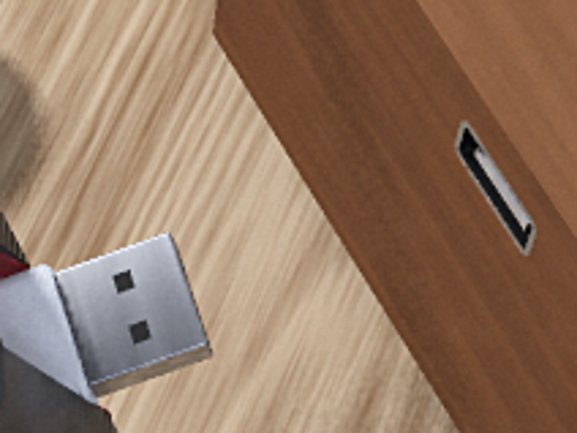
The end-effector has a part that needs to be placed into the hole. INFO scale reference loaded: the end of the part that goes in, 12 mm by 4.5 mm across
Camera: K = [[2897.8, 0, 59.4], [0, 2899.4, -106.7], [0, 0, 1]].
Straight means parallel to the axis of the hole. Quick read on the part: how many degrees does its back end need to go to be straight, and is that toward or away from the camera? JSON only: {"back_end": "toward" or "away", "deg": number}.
{"back_end": "toward", "deg": 19}

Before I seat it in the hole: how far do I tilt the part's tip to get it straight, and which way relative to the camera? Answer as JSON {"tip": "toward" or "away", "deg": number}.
{"tip": "away", "deg": 19}

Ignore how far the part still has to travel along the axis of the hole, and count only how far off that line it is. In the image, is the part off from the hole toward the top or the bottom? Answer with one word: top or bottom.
top

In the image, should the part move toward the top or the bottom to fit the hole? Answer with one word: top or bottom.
bottom

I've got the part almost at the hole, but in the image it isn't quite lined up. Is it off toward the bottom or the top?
top

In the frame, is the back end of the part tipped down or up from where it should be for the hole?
up

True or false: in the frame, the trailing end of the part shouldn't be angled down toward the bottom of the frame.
False

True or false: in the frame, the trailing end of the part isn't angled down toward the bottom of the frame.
True

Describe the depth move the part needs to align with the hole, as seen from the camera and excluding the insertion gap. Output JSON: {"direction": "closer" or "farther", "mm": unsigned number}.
{"direction": "farther", "mm": 3.3}

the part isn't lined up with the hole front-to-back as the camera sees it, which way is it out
forward, toward the camera

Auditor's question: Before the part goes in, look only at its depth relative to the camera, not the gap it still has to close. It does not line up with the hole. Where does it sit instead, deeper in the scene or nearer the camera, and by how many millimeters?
Nearer the camera, 3.3 mm
